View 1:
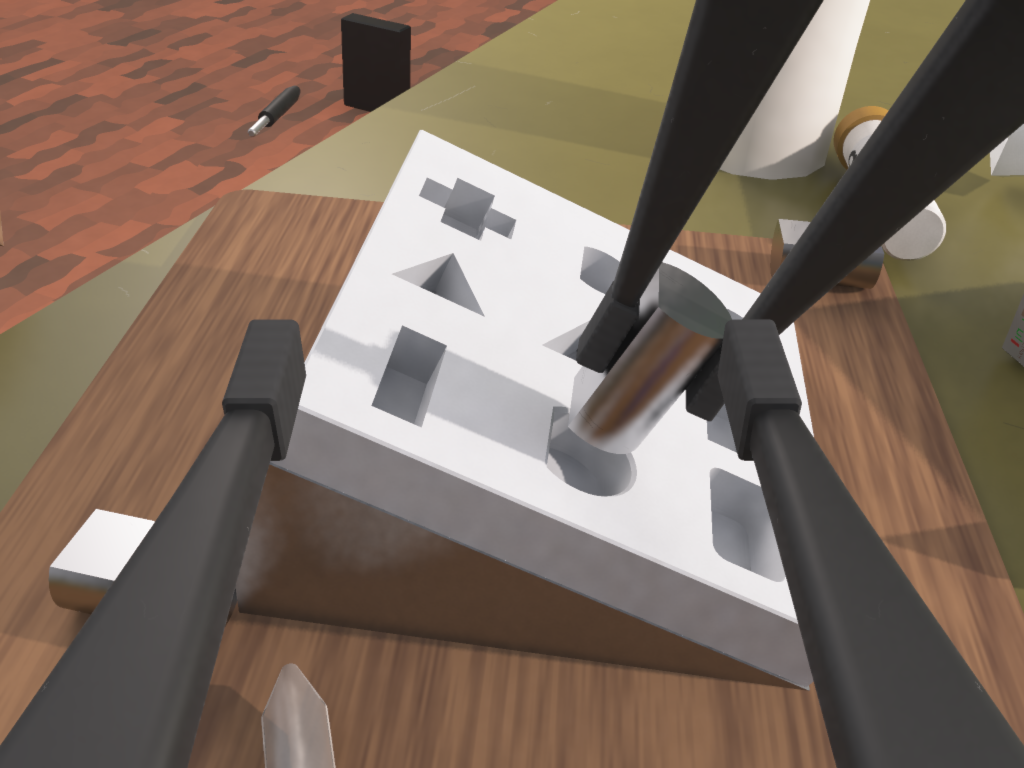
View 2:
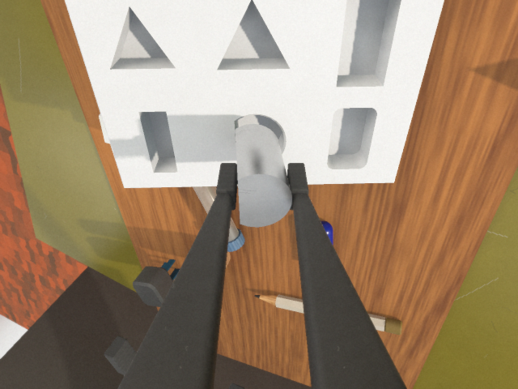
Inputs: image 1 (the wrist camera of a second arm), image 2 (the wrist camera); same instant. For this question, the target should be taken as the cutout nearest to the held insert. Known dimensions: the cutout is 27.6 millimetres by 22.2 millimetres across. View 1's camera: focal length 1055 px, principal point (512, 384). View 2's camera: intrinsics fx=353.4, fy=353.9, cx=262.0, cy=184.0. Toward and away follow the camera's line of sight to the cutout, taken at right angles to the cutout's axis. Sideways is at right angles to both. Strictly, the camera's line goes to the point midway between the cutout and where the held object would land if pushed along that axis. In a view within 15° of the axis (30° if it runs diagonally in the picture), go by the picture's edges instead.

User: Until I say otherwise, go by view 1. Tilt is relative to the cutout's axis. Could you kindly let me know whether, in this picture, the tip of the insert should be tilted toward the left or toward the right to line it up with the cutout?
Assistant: The tip should be tilted toward the right.

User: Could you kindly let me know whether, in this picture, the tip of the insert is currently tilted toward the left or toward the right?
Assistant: The tip is tilted toward the left.

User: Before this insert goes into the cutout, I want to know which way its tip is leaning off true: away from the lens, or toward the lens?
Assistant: Toward the lens

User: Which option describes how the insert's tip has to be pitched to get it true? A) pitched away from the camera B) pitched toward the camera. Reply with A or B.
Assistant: A

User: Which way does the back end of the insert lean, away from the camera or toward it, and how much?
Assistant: Away from the camera, 2 degrees.

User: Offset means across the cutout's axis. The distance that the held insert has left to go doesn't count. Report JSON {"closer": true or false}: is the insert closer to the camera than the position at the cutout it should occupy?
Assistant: {"closer": false}

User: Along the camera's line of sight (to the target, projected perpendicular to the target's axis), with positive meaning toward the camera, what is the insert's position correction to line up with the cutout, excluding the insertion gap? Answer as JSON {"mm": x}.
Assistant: {"mm": 2}

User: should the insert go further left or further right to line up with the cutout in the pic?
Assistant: further right

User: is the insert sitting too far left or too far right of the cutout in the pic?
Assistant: too far left
